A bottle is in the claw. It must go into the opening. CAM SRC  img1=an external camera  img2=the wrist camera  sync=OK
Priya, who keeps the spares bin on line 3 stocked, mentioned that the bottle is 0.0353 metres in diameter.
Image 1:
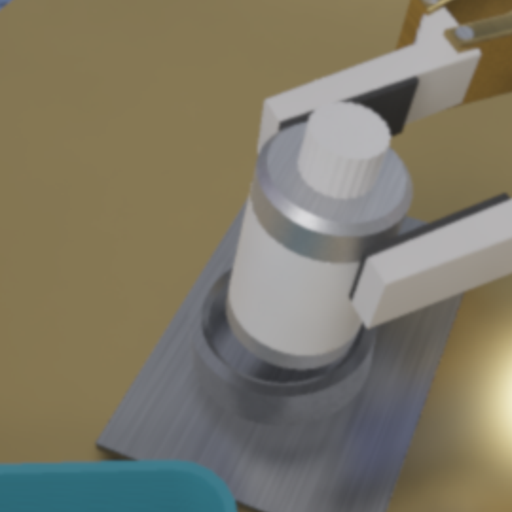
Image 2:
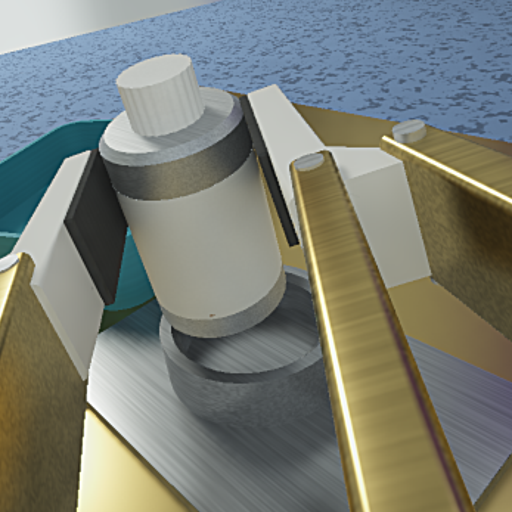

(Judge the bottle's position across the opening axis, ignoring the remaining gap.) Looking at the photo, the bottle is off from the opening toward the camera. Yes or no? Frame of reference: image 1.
Yes
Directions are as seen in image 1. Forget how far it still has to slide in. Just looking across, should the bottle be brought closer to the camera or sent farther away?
farther away
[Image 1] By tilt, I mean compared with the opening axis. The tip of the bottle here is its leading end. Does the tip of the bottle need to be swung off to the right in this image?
Yes.
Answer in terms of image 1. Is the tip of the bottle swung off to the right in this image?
No.
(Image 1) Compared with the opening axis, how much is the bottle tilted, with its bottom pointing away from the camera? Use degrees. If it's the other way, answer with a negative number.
1
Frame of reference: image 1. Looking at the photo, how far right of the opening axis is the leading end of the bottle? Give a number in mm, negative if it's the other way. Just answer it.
2
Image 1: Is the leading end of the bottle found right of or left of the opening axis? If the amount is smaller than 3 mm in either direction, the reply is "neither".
neither
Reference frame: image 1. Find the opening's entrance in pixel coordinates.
(282, 316)
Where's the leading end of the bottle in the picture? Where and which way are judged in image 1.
(291, 316)
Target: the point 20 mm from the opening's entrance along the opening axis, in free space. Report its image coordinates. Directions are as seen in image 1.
(285, 269)
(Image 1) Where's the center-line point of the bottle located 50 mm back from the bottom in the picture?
(331, 187)
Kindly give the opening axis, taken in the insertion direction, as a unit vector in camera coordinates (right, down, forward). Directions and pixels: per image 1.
[-0.02, 0.68, 0.73]
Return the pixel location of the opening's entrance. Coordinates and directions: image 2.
(249, 315)
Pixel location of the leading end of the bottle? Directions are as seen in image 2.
(223, 293)
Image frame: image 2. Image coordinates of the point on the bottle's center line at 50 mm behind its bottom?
(174, 138)
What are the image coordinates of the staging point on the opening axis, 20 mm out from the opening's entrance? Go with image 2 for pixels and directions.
(239, 254)
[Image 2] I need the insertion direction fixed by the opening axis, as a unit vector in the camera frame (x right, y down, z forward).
[0.18, 0.91, 0.37]
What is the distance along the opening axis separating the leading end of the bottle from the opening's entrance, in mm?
8 mm
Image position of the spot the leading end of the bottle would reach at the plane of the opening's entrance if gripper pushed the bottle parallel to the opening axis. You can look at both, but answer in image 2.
(228, 316)
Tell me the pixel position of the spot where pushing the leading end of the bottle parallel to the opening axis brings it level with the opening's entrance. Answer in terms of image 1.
(290, 333)
